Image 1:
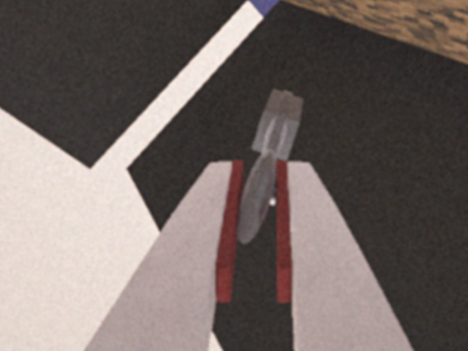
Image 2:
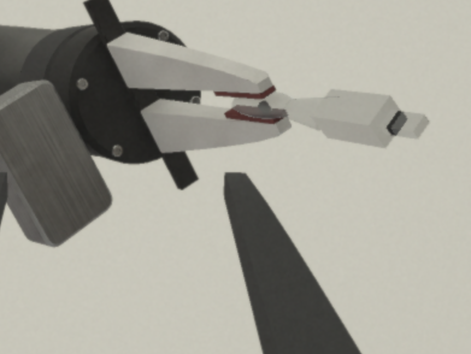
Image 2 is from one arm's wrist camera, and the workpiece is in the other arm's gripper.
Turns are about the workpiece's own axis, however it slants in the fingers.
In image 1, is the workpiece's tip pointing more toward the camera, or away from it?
away
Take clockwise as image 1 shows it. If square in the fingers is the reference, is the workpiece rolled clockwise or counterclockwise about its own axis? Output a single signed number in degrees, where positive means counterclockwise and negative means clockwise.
-18
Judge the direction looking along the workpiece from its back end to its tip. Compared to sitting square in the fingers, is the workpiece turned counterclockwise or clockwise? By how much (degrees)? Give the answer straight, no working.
clockwise, 18 degrees
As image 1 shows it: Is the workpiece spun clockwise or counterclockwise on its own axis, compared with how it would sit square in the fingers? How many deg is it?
clockwise, 18 degrees
